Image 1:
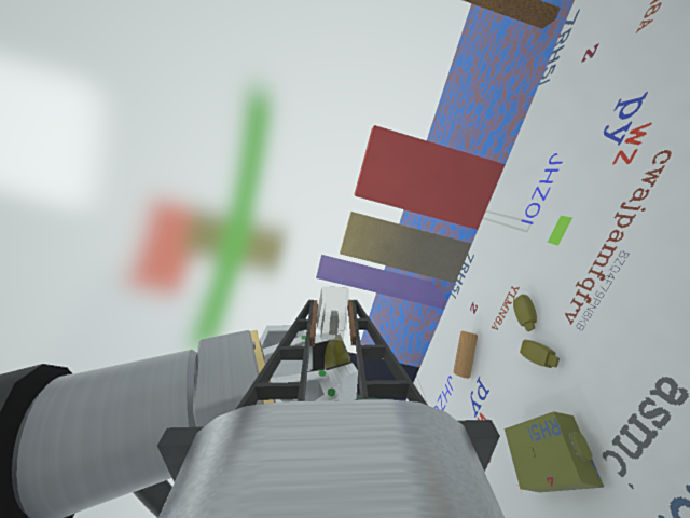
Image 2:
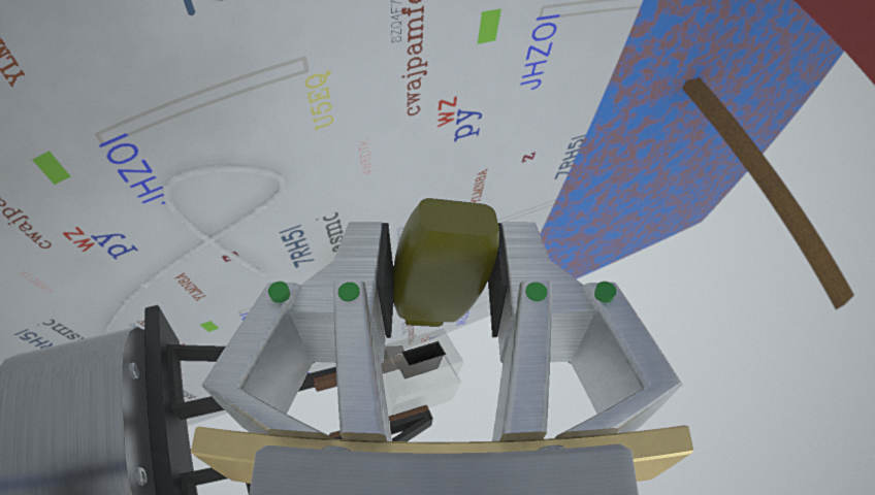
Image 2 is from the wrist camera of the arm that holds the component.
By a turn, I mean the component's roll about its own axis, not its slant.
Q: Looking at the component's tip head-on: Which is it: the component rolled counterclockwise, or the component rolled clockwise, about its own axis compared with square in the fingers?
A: Clockwise
